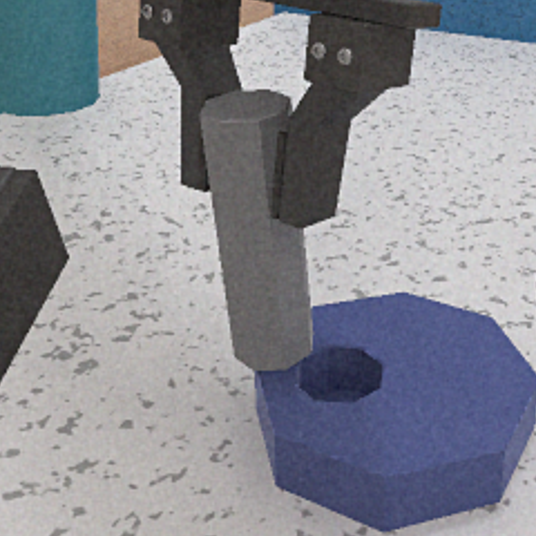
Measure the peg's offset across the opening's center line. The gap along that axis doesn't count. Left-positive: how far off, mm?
20 mm
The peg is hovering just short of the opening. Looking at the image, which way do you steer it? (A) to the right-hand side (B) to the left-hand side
A
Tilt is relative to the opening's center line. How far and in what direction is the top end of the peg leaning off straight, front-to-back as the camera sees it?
2° toward the camera
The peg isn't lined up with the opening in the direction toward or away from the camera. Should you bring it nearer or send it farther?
Nearer
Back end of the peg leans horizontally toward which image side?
Left
